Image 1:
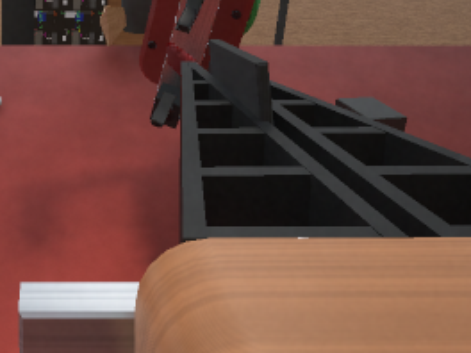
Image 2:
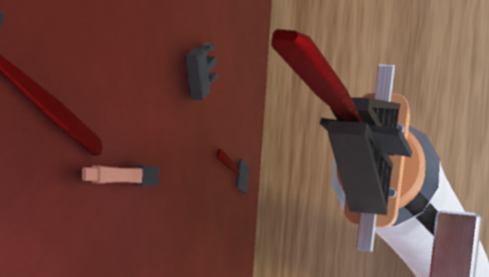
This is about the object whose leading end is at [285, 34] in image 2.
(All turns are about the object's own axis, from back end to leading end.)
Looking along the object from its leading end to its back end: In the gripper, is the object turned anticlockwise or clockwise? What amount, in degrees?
clockwise, 6°
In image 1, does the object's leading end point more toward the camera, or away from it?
away
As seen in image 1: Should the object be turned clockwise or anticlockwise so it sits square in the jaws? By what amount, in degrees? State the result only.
clockwise, 6°
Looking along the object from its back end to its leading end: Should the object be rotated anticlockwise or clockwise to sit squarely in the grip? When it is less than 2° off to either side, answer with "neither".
clockwise
